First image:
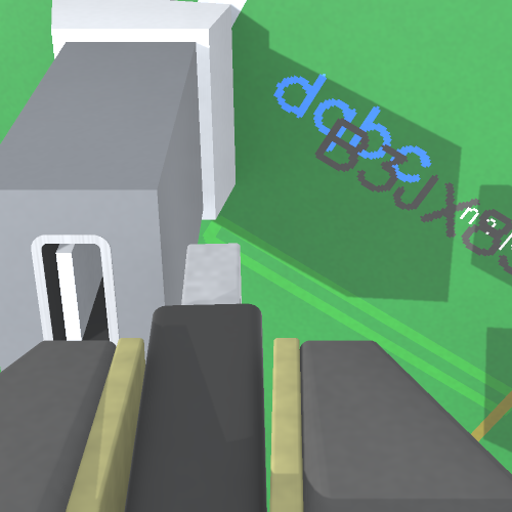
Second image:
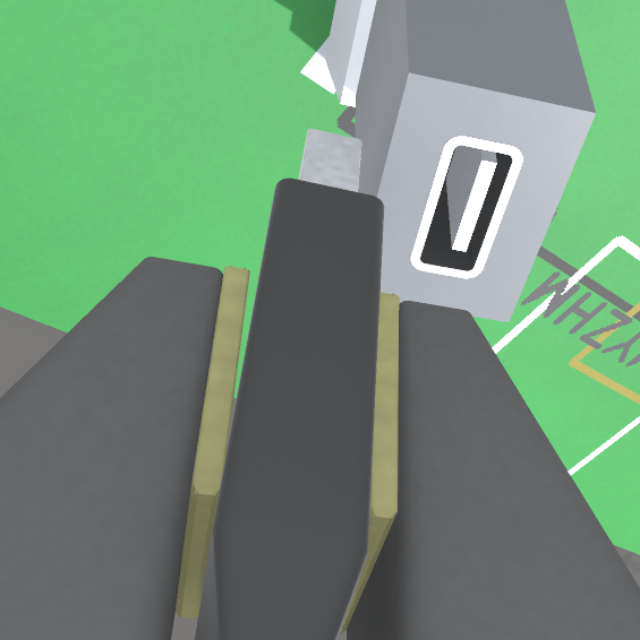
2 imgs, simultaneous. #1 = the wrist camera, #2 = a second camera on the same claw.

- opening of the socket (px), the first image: (77, 303)
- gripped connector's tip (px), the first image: (216, 299)
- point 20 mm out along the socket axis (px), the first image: (17, 476)
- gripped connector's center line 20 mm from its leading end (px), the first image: (207, 476)
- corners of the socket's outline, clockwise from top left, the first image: (40, 243), (99, 243), (111, 360), (56, 360)
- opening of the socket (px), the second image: (464, 211)
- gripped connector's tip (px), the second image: (322, 194)
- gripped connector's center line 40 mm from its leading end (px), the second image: (275, 576)
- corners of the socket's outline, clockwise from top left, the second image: (455, 143), (514, 155), (472, 271), (418, 262)
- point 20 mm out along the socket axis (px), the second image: (480, 371)
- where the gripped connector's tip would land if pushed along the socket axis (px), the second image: (322, 191)
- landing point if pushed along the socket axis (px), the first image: (216, 296)

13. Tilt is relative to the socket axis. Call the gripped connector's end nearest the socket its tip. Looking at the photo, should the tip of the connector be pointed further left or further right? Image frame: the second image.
It should be pointed further left.

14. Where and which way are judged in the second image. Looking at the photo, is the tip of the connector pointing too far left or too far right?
It's pointing too far right.

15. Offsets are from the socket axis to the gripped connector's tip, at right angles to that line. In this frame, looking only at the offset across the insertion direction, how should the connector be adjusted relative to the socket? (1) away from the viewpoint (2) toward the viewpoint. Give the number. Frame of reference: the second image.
1

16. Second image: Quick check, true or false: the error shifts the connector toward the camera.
True

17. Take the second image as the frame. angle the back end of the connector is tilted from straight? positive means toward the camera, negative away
+2°

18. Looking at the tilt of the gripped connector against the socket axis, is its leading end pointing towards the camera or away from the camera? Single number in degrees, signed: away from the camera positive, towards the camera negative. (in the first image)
-1

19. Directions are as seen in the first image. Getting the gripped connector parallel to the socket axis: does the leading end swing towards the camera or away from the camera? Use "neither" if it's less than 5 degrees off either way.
neither
